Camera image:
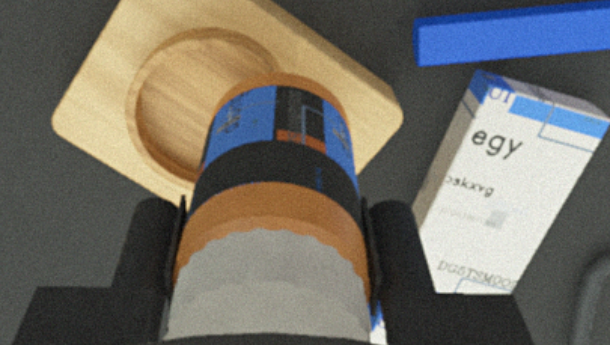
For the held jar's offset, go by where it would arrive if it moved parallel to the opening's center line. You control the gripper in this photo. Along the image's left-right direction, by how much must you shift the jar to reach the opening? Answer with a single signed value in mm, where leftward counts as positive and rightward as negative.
+19 mm

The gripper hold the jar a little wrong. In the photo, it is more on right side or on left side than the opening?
Right side

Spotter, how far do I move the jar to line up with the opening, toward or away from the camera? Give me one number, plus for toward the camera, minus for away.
-5 mm

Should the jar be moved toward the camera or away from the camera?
away from the camera

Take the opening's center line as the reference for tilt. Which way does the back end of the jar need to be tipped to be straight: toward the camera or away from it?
The back end needs to be tipped toward the camera.

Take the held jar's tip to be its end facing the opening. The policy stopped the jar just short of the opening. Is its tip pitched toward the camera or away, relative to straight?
Its tip is pitched toward the camera.

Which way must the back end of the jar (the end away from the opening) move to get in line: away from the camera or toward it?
Toward it
